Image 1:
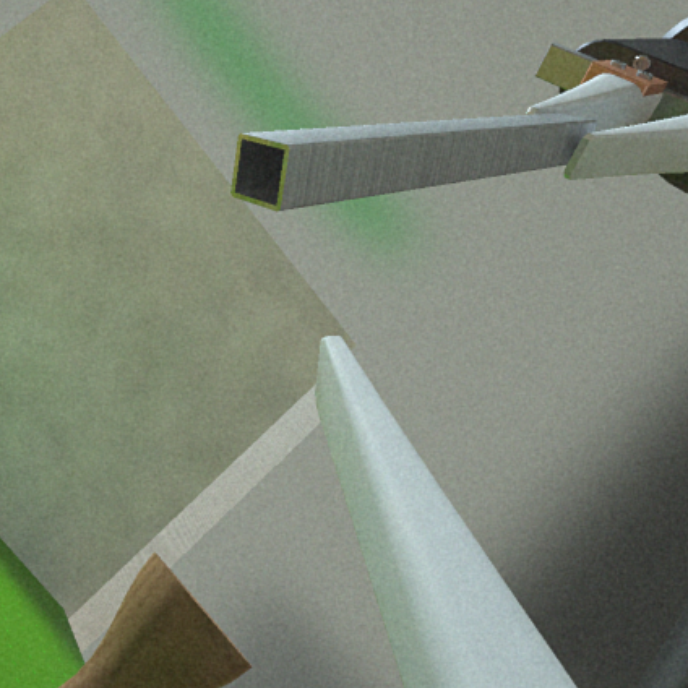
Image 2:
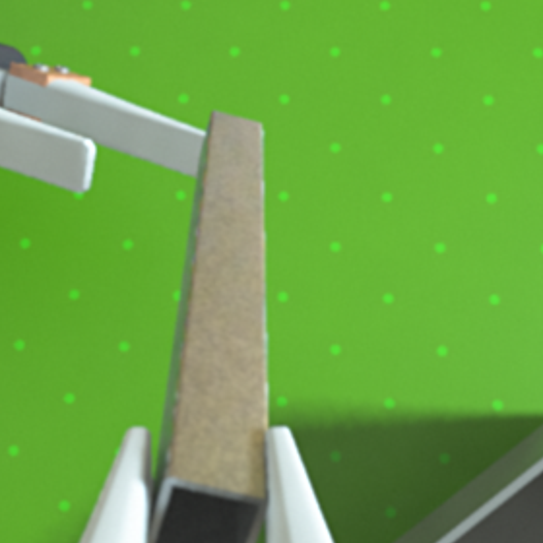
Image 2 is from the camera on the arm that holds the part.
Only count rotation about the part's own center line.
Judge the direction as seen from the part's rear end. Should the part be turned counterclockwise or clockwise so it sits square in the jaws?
counterclockwise

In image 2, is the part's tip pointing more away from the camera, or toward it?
away

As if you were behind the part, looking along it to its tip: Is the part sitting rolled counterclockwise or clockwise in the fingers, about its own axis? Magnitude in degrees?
15° clockwise
